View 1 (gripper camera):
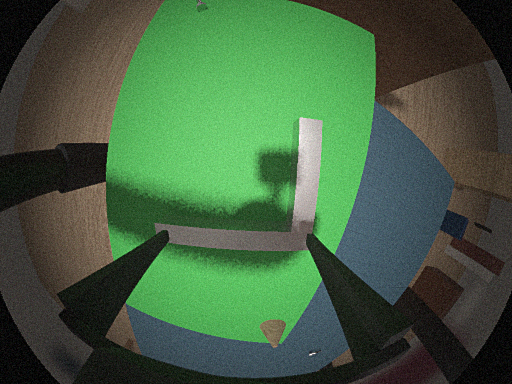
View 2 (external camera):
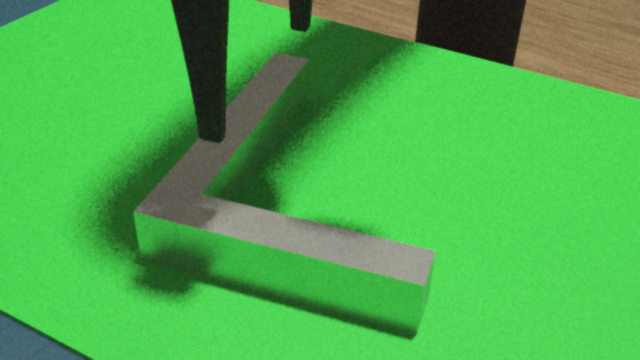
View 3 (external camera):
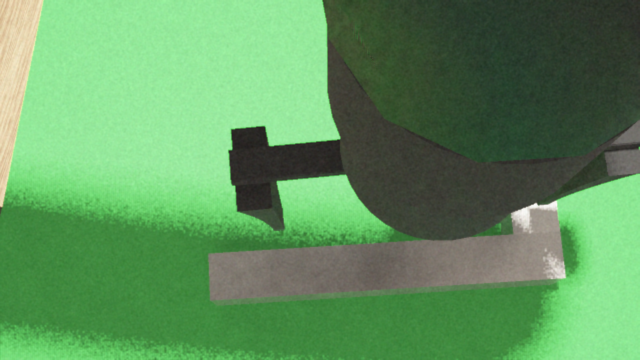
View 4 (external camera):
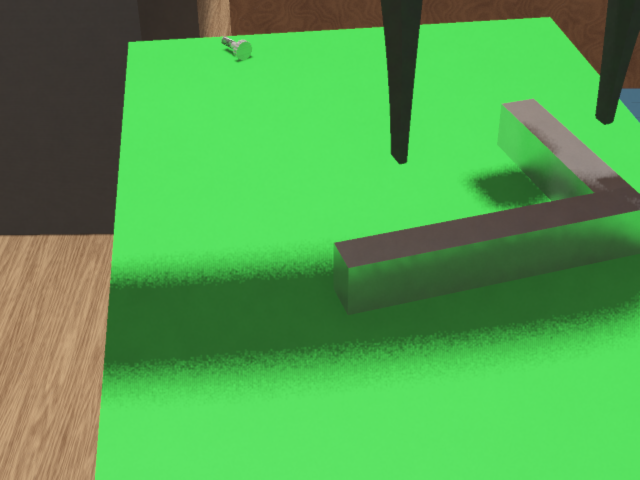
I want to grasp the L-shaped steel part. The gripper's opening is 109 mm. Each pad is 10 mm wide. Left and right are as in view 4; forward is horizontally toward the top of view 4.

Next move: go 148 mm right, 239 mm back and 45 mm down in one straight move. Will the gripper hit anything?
No.
